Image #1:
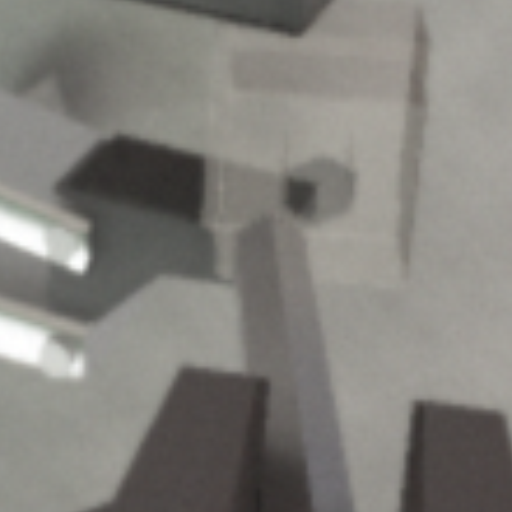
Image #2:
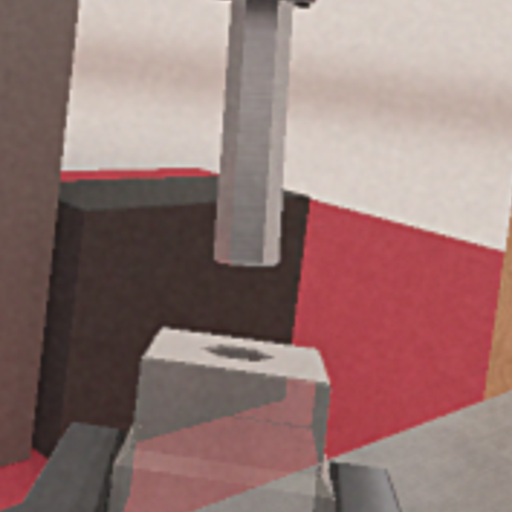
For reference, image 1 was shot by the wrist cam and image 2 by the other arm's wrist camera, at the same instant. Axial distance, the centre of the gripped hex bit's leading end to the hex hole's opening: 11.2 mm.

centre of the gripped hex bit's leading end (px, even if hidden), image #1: (267, 248)
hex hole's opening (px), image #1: (320, 192)
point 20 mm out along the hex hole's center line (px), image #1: (331, 310)
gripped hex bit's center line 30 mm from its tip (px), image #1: (295, 455)
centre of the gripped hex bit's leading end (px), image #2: (245, 264)
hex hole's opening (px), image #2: (237, 352)
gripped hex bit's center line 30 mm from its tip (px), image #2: (261, 11)
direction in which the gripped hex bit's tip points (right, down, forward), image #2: [-0.07, 0.99, -0.13]
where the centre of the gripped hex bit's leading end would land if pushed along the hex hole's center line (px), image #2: (234, 361)
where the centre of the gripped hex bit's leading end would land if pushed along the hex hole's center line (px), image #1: (265, 186)
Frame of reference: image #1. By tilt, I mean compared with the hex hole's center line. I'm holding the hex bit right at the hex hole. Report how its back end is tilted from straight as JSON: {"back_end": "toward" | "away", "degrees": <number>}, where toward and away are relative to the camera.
{"back_end": "toward", "degrees": 3}
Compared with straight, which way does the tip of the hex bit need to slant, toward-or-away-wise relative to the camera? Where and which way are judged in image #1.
Toward the camera
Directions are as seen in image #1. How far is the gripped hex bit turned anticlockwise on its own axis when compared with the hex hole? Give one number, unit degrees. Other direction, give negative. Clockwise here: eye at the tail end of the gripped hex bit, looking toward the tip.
+1
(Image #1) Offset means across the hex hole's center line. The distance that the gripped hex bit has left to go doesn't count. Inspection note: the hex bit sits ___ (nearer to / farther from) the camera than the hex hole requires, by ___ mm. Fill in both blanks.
Nearer to, 1.0 mm
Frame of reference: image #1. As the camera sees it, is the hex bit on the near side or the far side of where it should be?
the near side
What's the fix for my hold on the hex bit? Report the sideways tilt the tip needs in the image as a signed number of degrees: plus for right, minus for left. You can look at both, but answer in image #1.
3°
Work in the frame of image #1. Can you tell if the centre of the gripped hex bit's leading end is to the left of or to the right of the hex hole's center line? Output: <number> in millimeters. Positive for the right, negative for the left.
-5.5
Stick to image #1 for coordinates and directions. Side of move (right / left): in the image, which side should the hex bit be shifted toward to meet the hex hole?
Right
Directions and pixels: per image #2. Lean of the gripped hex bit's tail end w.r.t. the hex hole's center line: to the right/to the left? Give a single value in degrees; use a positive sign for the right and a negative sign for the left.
-3
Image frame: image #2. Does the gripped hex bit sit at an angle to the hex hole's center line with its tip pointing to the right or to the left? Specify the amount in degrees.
right, 3°
